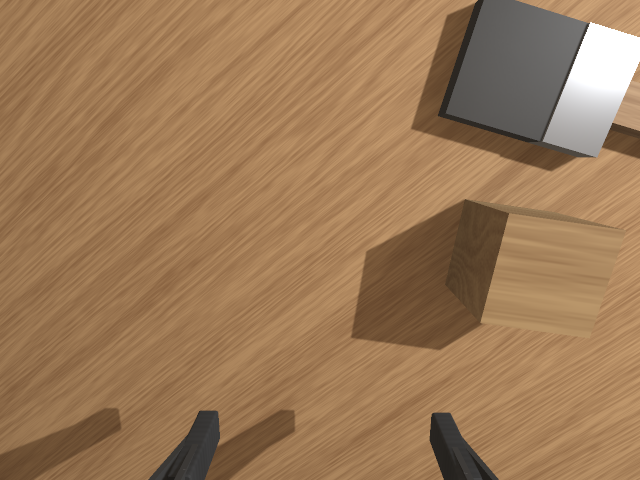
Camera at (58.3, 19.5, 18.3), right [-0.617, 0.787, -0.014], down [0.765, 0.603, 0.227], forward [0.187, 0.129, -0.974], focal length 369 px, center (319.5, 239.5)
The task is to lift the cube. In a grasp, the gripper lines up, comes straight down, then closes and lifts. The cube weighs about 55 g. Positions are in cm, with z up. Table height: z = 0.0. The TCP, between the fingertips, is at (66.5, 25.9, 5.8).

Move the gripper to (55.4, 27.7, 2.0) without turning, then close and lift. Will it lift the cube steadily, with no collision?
Yes.

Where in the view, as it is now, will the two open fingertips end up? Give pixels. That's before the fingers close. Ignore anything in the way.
(416, 217) and (604, 218)

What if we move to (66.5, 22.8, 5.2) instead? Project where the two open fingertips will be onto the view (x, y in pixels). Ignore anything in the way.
(160, 371) and (367, 372)
